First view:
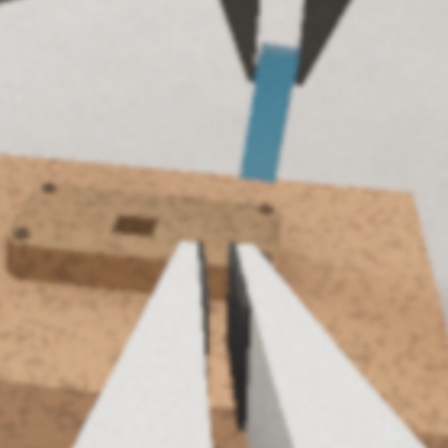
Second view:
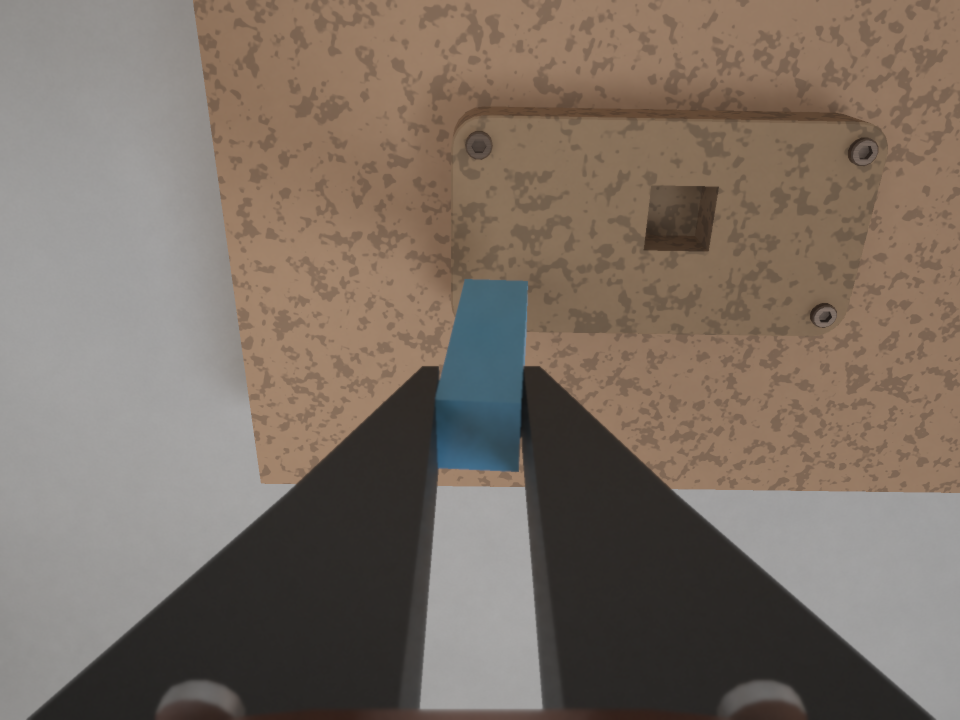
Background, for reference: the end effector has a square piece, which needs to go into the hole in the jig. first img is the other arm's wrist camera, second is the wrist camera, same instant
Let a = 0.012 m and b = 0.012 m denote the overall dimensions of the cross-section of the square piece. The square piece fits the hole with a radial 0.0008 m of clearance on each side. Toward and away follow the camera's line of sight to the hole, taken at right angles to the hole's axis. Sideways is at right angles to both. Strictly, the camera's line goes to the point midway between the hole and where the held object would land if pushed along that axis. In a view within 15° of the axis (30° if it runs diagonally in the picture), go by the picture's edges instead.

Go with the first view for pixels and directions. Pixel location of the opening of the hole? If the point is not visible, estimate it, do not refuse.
(134, 225)
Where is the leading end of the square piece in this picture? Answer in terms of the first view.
(257, 174)
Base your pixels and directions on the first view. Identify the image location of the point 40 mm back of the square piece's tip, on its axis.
(278, 56)
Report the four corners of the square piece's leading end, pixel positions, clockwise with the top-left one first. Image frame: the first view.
(240, 165), (275, 170), (275, 184), (238, 178)
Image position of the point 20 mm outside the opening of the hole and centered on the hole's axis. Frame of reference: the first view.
(136, 169)
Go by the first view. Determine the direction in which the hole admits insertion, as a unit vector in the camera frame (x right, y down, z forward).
[-0.04, 0.92, 0.38]
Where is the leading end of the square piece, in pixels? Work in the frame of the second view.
(496, 308)
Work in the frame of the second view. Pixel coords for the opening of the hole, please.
(680, 219)
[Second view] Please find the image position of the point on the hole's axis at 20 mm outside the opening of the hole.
(707, 249)
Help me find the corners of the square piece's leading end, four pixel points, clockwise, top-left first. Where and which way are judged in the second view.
(464, 279), (528, 280), (526, 337), (465, 334)
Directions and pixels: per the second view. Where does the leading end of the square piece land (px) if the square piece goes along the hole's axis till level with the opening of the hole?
(494, 279)
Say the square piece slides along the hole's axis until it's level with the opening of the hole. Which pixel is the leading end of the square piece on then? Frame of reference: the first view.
(253, 218)
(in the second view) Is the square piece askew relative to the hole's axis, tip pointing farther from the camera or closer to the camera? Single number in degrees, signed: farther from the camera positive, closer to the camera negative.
-1
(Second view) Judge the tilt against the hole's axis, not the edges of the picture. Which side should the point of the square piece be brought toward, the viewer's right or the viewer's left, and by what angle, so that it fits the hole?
The viewer's left, 5°
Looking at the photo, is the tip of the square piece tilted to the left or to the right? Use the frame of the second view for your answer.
To the right.
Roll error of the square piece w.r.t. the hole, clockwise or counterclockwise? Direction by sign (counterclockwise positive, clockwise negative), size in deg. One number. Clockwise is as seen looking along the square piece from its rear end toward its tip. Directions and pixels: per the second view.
1
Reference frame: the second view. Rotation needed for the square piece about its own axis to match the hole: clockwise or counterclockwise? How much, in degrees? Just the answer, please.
Clockwise, 1 degree
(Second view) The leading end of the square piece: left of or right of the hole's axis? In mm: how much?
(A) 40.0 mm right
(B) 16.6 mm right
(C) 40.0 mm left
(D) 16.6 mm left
C
